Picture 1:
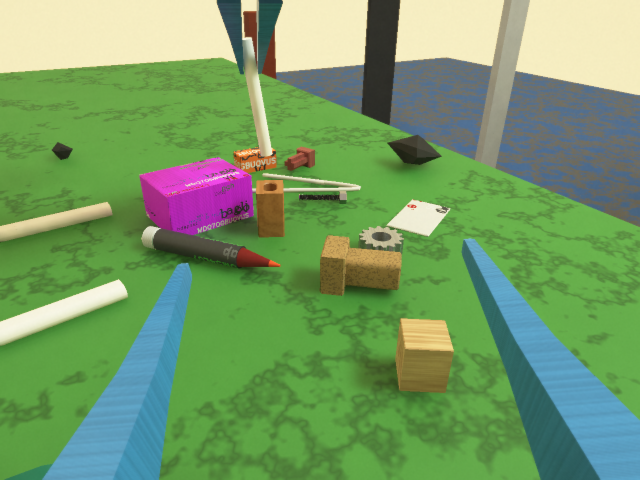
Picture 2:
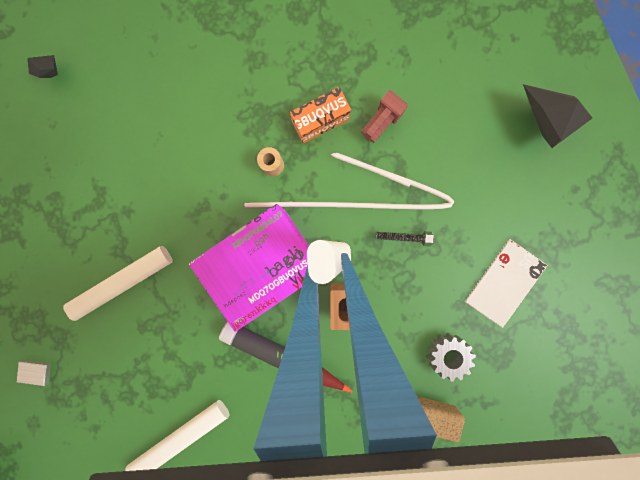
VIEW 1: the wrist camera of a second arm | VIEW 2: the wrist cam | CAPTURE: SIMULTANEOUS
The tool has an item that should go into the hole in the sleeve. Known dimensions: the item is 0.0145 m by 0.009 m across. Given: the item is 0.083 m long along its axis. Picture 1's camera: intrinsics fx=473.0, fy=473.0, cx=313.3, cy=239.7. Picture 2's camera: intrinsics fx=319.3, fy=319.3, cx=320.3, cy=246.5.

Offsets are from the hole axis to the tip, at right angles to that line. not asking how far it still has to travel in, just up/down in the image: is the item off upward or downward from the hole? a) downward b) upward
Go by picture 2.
b

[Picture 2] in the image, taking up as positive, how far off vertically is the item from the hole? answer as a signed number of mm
+35 mm

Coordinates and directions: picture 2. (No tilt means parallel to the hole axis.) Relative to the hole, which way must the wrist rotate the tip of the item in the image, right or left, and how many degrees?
Left, 8 degrees

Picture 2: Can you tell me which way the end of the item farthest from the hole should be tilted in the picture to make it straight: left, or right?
Right

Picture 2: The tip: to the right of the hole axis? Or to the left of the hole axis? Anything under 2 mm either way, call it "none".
left

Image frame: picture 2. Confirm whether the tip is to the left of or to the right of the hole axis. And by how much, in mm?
left, 3 mm

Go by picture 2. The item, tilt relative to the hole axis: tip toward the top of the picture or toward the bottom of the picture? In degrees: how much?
0°

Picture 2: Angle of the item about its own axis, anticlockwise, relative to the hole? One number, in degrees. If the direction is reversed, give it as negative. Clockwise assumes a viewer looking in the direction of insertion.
5

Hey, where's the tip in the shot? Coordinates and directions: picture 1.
(266, 153)

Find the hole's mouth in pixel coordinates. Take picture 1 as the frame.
(269, 186)

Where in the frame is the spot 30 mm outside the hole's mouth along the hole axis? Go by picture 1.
(268, 146)

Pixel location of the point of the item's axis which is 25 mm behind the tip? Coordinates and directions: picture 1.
(260, 121)

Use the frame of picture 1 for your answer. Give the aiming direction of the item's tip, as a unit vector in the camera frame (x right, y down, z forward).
[0.13, 0.86, 0.49]

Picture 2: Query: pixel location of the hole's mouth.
(346, 310)

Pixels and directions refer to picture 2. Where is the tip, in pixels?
(343, 254)

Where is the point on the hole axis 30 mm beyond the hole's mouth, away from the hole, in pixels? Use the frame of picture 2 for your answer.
(349, 322)

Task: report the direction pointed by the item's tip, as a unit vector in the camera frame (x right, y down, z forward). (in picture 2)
[0.16, 0.00, 0.99]

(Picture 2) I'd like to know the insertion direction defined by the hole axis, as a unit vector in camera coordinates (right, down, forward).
[0.02, -0.01, 1.00]

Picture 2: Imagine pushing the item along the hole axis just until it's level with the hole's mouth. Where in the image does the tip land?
(342, 253)

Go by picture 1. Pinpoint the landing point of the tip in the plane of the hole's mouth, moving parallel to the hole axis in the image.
(267, 169)
